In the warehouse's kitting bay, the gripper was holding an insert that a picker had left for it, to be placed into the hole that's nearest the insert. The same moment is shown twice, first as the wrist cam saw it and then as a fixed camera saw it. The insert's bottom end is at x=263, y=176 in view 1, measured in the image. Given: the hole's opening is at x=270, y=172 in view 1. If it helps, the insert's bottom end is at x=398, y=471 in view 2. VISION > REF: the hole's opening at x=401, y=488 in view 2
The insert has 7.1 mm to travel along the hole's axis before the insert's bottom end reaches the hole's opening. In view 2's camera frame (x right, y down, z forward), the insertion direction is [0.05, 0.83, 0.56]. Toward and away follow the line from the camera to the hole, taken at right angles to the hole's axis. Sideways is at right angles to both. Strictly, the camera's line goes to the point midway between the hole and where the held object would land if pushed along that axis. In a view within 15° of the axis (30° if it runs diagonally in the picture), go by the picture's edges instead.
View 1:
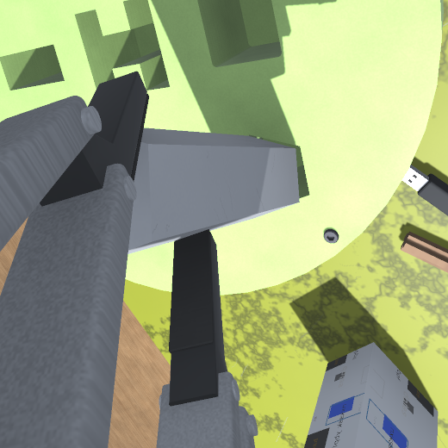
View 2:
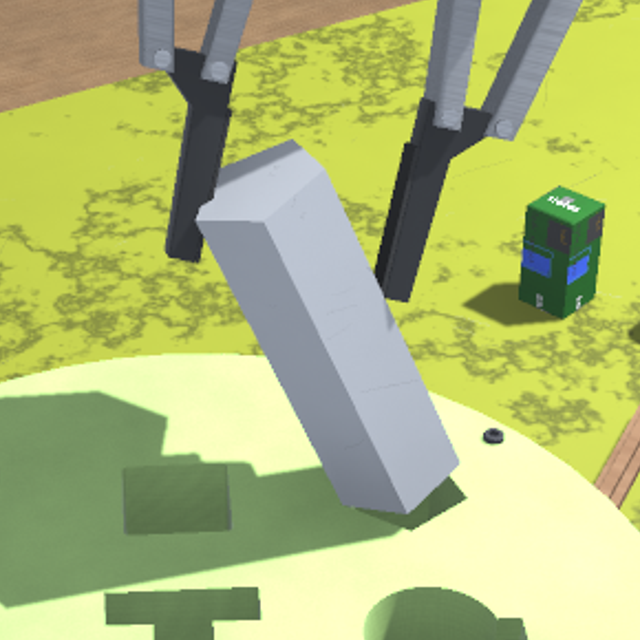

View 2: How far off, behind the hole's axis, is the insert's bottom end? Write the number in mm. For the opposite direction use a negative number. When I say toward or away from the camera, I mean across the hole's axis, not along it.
-1
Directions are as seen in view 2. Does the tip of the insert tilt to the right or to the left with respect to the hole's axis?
right
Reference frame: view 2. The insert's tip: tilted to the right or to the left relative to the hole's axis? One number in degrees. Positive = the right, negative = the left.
22
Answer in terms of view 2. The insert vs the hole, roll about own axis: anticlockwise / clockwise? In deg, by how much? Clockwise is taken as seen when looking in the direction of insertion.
0°
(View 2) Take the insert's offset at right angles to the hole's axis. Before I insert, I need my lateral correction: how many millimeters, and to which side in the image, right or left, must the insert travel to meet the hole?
1 mm, right
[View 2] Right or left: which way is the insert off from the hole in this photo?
It's off to the left.
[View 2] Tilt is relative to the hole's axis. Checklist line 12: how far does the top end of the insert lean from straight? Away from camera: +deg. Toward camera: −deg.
-5°
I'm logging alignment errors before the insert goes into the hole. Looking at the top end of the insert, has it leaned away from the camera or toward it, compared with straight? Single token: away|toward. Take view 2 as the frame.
toward
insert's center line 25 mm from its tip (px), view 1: x=238, y=178
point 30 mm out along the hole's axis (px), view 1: x=247, y=203
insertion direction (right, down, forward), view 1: [0.45, -0.31, 0.84]
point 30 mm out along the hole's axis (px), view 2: x=405, y=406
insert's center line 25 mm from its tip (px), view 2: x=368, y=410
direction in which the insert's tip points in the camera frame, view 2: [0.43, 0.74, 0.52]
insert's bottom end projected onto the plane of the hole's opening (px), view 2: x=397, y=490
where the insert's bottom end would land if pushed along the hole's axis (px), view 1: x=268, y=169
